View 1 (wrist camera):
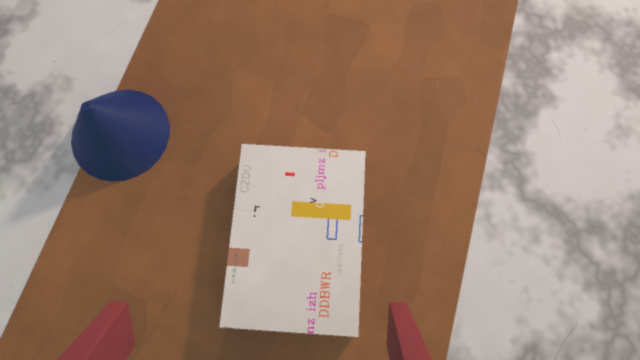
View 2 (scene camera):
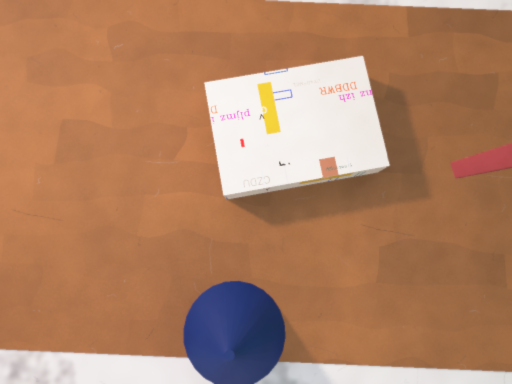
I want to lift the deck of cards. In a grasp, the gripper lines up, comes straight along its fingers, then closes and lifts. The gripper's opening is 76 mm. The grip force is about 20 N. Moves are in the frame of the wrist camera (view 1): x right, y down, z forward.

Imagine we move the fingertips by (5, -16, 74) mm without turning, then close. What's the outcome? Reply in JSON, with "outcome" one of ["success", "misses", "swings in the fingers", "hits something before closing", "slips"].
{"outcome": "success"}

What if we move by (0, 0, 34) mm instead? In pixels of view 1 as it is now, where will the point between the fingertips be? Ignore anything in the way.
(271, 293)
